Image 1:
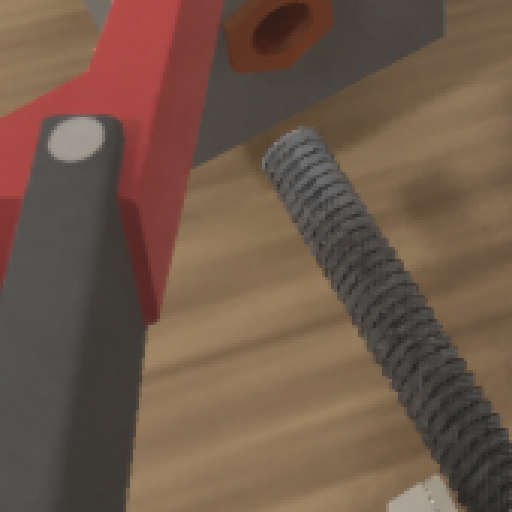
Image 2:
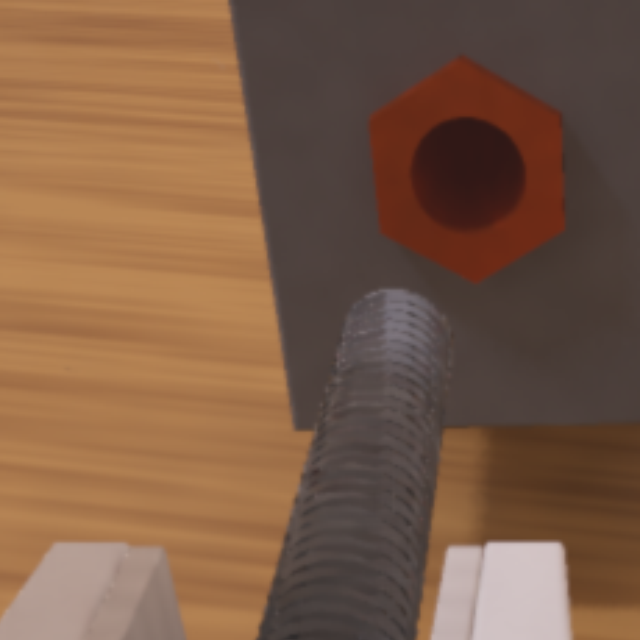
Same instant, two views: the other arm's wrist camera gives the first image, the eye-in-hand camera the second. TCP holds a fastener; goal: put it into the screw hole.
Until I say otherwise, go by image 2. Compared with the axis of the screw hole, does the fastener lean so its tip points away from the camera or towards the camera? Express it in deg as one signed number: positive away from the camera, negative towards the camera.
-1
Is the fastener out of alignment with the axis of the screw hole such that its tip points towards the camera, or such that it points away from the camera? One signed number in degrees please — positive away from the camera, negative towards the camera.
-1
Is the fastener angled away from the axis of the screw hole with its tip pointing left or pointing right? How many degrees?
0 degrees
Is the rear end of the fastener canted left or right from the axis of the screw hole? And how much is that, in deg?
0 degrees
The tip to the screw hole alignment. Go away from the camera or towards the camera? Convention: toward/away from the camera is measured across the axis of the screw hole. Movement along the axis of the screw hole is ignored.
Towards
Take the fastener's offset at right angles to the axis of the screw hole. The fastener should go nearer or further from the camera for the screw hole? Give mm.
Nearer, 11 mm.
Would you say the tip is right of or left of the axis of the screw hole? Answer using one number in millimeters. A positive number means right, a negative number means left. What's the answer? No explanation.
-4
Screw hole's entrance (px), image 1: (282, 29)
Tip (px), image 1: (290, 149)
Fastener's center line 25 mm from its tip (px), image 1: (374, 287)
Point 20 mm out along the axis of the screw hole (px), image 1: (347, 124)
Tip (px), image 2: (398, 340)
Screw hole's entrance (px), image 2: (468, 177)
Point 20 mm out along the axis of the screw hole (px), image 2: (458, 253)
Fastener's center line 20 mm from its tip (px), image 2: (377, 446)
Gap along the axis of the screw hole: 13 mm
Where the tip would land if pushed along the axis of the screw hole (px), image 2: (409, 287)
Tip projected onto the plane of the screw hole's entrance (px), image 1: (251, 88)
